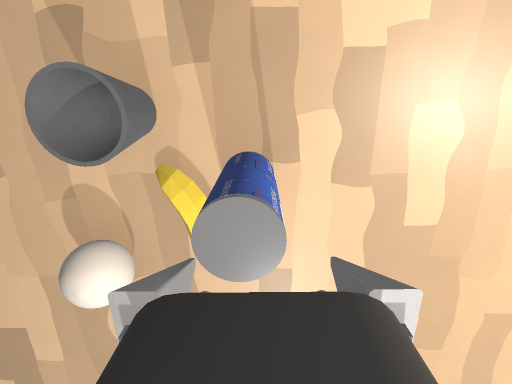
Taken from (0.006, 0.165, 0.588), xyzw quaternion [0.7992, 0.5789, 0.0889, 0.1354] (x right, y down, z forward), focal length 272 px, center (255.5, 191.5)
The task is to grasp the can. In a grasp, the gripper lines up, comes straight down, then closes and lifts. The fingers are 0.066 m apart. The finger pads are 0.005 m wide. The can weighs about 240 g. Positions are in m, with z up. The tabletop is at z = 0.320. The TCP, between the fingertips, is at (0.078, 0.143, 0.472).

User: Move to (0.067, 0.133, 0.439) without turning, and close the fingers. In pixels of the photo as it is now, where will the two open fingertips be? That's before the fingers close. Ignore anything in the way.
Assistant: (185, 221) and (295, 220)

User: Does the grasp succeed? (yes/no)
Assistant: yes
